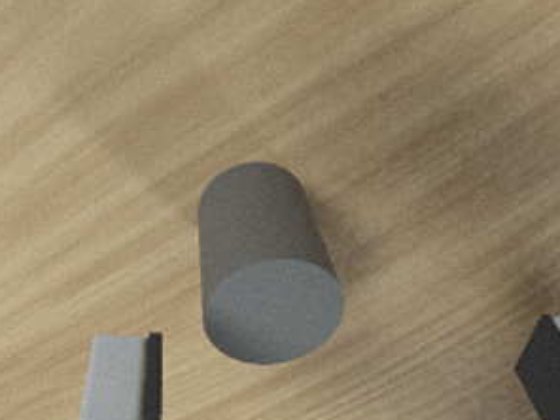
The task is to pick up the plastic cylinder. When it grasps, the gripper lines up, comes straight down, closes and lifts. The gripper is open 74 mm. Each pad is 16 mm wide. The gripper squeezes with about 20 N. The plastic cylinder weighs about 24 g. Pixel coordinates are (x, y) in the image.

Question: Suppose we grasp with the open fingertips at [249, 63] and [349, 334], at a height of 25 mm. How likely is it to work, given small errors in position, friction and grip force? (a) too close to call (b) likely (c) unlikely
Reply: a
